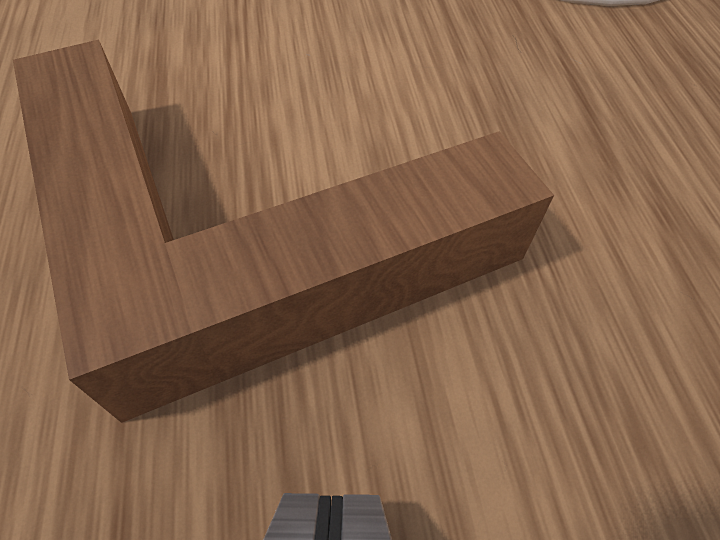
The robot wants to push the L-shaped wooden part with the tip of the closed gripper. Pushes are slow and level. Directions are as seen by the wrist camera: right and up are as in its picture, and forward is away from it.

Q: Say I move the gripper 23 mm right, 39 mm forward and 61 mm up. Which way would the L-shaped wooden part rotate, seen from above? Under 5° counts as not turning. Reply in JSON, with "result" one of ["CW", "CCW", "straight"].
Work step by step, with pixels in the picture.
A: The push goes from [331, 515] to [424, 221].
In the picture, it goes mostly up.
The center of mass is at [222, 227]. Projected to the push's height, it's at [224, 233].
The push's line passes right of the center of mass.
Pushing up, right of the center of mass, turns it counterclockwise.
Answer: {"result": "CCW"}
